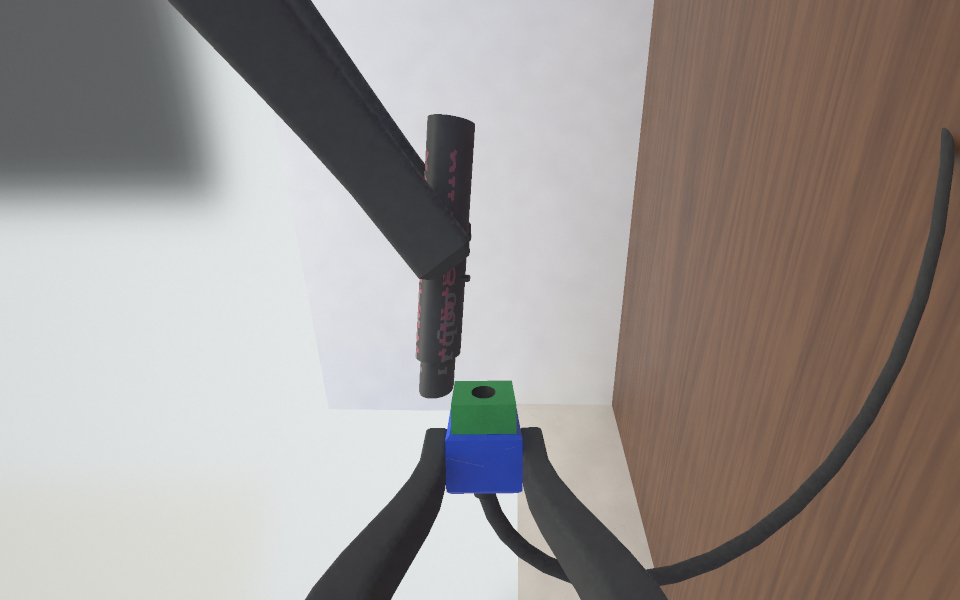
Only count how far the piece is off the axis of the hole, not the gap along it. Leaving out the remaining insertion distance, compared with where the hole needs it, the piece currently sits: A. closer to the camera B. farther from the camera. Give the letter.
A
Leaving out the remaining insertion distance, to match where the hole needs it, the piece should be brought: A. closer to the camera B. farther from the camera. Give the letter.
B
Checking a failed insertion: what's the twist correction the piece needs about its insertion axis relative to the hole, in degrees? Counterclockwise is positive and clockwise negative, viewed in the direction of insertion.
13.8°
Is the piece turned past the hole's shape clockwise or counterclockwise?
clockwise
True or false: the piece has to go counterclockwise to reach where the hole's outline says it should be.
True.
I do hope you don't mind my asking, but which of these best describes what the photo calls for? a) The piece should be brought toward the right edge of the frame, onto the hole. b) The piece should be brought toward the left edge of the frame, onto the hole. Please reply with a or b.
a
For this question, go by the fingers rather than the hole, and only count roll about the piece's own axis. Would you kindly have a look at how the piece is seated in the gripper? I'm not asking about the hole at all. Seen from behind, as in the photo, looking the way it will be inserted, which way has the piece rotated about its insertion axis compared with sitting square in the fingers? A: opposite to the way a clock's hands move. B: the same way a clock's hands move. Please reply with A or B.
B
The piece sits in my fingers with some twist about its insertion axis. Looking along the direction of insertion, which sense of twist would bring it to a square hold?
Counterclockwise
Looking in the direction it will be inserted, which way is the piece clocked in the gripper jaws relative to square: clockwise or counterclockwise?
Clockwise
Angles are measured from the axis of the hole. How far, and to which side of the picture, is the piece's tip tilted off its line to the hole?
4.5° to the left
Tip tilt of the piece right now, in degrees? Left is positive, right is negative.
+4.5°
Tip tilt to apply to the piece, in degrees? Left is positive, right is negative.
-4.5°
